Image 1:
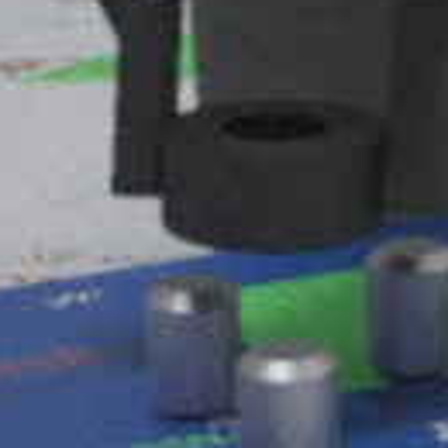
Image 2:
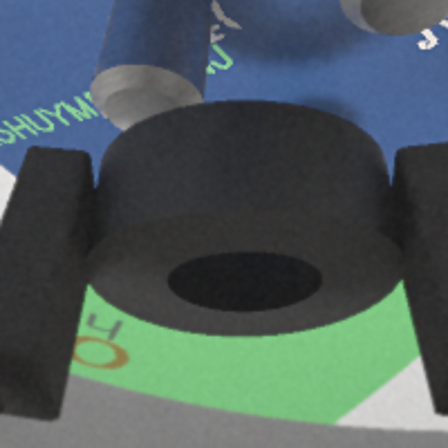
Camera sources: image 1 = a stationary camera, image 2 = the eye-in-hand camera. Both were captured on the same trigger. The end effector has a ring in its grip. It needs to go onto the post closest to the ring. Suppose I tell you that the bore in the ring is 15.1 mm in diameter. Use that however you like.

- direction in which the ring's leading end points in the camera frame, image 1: [0.03, 0.88, 0.48]
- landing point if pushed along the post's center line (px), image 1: (274, 285)
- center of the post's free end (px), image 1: (192, 283)
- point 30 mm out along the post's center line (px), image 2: (104, 335)
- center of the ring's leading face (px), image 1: (272, 222)

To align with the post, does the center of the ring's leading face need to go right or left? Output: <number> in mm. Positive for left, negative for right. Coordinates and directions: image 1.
12

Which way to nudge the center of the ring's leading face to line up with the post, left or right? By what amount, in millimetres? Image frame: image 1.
left, 12 mm
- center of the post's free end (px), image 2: (144, 113)

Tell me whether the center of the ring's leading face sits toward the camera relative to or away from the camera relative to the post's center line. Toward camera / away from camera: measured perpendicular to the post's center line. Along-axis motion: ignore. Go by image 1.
toward

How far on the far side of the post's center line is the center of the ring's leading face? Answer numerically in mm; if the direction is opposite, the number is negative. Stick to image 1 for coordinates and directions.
-3
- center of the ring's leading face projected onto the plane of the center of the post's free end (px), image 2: (246, 122)
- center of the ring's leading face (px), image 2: (243, 182)
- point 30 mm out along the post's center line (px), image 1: (184, 70)
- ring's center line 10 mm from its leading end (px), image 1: (274, 151)

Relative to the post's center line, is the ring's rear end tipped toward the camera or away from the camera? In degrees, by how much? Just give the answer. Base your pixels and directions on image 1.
toward, 1 degree

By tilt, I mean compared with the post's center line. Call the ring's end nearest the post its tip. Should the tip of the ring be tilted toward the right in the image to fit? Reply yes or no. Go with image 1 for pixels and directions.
yes

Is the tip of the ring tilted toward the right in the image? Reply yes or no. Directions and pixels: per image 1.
no

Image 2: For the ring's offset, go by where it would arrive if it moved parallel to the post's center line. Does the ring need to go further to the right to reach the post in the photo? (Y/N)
N

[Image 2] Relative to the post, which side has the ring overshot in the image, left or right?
Right

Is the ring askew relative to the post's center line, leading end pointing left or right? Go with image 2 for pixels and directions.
left
